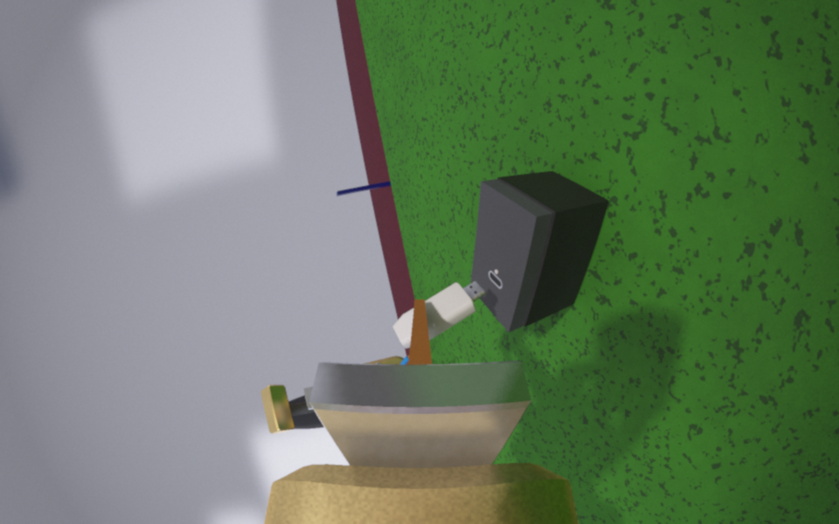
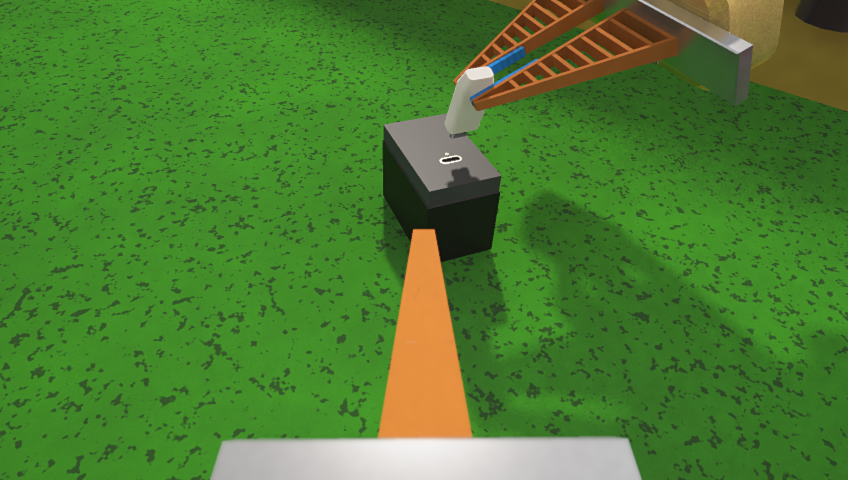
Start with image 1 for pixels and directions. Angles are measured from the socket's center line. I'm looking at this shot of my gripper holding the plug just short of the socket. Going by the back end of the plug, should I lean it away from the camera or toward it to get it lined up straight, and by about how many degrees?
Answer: Toward the camera, 16°
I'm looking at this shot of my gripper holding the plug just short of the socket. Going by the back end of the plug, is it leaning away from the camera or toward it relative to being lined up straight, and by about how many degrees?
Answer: Away from the camera, 16°
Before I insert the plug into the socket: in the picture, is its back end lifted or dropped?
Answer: Dropped
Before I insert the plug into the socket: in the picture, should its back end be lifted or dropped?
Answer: Lifted
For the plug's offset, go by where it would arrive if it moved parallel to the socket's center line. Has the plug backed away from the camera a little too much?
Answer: No
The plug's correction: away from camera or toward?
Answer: Away from the camera.
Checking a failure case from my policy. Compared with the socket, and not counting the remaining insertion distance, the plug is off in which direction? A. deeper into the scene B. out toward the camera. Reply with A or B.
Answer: B
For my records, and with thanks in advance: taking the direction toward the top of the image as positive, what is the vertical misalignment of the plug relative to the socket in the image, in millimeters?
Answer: -1 mm
